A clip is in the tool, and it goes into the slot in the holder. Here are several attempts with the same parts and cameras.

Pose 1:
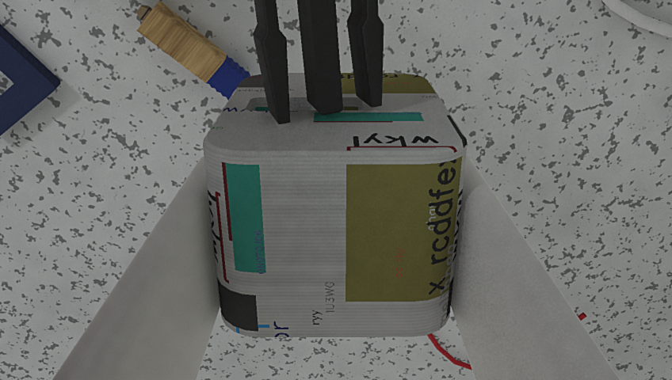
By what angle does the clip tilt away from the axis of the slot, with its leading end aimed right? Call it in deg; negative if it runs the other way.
4
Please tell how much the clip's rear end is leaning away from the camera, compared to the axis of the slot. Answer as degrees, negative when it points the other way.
-2
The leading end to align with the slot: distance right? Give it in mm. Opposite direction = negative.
-3.1
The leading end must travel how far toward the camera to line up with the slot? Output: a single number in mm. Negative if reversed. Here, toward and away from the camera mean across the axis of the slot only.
-5.7
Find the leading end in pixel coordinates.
[324, 108]
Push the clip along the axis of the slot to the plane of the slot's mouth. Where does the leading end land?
[325, 113]

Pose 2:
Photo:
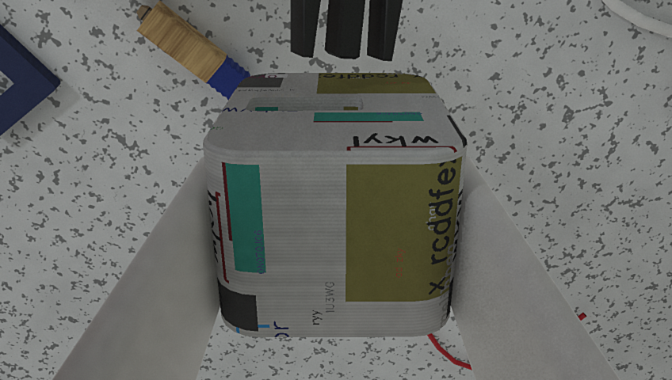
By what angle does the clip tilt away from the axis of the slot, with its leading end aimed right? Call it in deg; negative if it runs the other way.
-5
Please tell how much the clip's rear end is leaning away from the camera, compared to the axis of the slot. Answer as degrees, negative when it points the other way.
5
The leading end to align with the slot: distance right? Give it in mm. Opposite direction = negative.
-6.2
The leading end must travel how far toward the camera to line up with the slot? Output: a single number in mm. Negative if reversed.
7.8
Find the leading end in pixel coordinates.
[341, 56]
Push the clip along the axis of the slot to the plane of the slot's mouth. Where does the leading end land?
[341, 91]
